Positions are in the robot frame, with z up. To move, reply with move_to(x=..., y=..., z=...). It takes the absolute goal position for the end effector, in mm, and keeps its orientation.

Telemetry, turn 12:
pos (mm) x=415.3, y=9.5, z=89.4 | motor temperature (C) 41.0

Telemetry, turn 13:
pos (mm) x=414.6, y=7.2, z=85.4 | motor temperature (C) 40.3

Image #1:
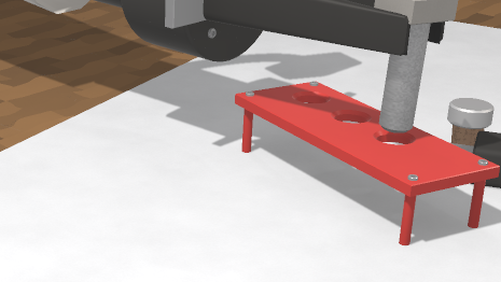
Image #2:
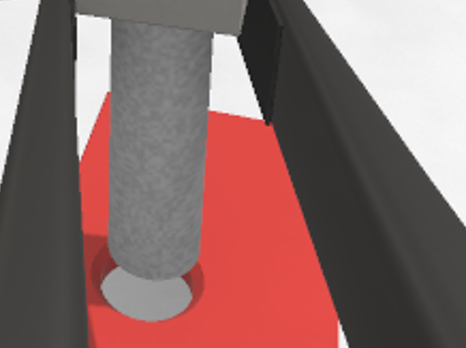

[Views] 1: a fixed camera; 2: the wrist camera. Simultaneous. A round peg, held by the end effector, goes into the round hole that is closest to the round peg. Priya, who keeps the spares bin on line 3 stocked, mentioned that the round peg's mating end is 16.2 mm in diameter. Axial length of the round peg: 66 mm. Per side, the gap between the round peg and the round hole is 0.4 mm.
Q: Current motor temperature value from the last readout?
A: 40.3 C
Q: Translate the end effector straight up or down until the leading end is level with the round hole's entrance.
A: move_to(x=414.6, y=7.2, z=80.7)
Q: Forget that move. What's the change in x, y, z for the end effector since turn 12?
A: x=-0.7, y=-2.3, z=-4.0
